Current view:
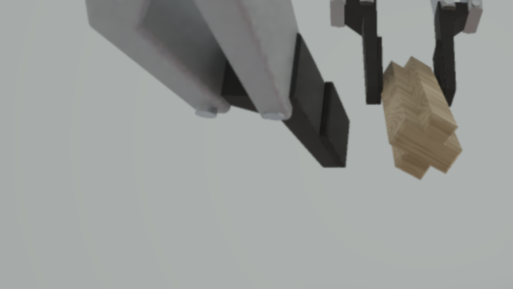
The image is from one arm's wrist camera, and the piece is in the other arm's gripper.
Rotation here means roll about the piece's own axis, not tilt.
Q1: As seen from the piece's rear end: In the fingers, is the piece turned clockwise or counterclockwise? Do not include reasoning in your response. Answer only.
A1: counterclockwise
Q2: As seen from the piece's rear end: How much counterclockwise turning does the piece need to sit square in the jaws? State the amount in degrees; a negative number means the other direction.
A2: -29
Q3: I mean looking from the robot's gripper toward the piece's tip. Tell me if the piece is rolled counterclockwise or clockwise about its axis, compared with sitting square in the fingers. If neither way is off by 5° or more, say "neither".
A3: counterclockwise
